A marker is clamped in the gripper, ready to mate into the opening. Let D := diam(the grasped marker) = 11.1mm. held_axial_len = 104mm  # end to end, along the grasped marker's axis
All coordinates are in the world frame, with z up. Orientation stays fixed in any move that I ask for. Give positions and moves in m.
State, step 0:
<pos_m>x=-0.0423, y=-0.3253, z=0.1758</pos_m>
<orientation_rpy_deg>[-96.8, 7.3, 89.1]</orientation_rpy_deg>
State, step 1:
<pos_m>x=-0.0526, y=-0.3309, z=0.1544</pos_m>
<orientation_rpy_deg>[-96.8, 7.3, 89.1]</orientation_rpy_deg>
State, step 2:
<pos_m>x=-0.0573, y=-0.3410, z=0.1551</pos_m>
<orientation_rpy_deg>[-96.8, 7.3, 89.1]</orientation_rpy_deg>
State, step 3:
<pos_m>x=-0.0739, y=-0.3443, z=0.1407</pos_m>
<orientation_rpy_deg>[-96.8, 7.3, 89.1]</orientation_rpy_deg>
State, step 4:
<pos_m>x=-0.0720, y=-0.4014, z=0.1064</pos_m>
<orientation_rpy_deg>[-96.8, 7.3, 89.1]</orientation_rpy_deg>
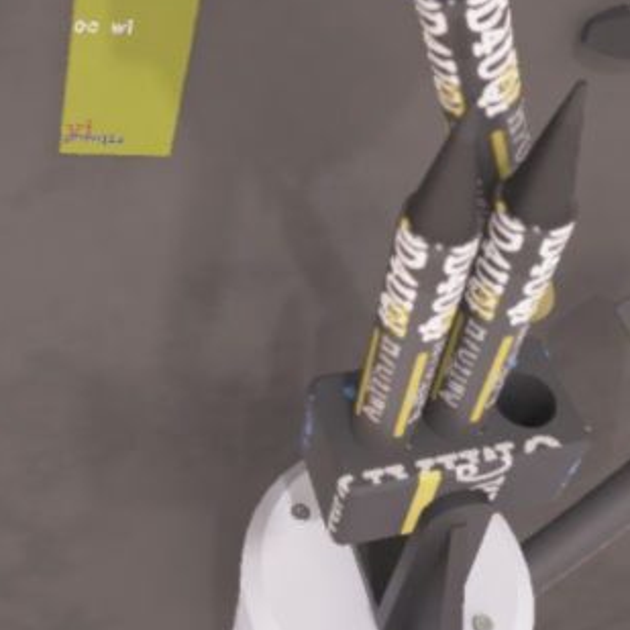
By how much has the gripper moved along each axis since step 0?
x=-0.0297, y=-0.0761, z=-0.0694
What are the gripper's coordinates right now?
x=-0.0720, y=-0.4014, z=0.1064
